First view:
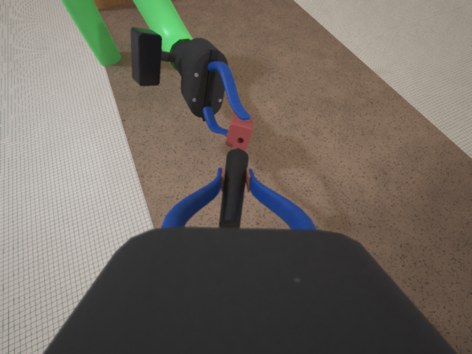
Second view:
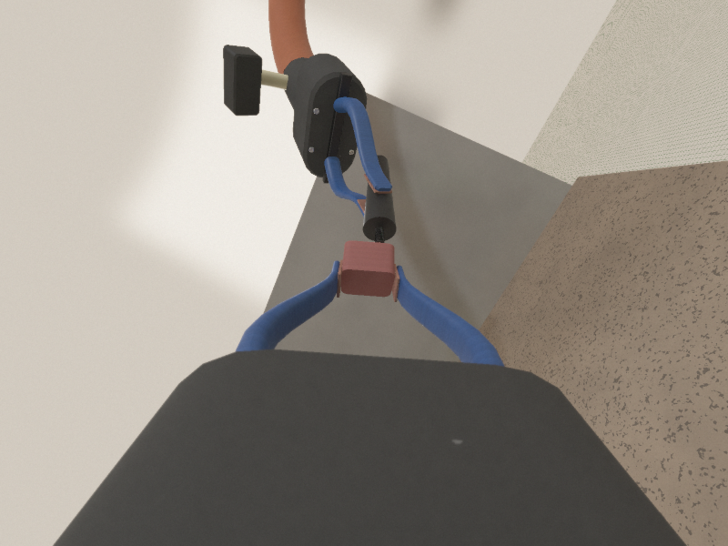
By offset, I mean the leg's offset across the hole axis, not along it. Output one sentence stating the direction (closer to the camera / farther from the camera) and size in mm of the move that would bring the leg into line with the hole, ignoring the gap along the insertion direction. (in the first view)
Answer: Move it 4.1 mm closer to the camera.
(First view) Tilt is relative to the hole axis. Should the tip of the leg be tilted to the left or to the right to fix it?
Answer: The tip should be tilted to the right.
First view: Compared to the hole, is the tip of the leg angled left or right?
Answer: Left.
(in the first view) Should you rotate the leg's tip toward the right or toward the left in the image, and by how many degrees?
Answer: Toward the right, 3.0°
